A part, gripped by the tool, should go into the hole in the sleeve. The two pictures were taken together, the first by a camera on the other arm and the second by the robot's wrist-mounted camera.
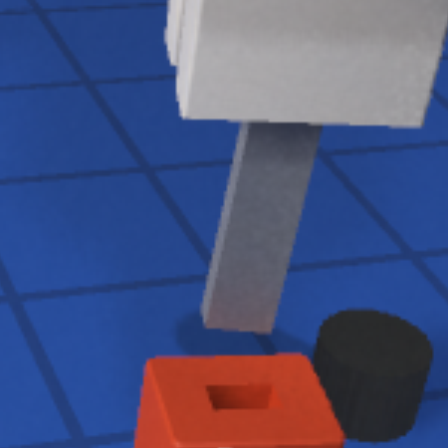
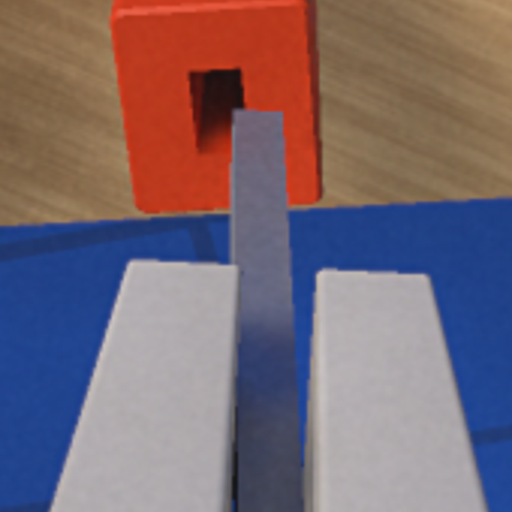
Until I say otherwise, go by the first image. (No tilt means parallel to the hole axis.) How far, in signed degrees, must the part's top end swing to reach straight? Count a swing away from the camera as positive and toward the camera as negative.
-3°
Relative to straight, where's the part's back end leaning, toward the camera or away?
It's leaning away from the camera.
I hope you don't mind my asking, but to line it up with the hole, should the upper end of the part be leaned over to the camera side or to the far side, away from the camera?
Camera side
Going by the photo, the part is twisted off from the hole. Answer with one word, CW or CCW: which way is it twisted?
CW
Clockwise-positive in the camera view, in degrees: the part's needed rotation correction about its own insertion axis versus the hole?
-7°
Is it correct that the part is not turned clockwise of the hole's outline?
No
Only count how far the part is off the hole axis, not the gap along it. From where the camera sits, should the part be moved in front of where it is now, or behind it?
in front
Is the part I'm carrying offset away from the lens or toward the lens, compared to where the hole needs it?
It's offset away from the lens.
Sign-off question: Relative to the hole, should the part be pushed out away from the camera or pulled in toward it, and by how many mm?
In toward the camera, 2.5 mm
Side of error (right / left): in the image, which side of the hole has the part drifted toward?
Left
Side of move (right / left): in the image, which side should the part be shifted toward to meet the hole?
Right
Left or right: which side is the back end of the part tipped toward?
Right
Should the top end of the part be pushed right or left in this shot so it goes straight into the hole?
Left.
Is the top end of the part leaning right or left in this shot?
Right.
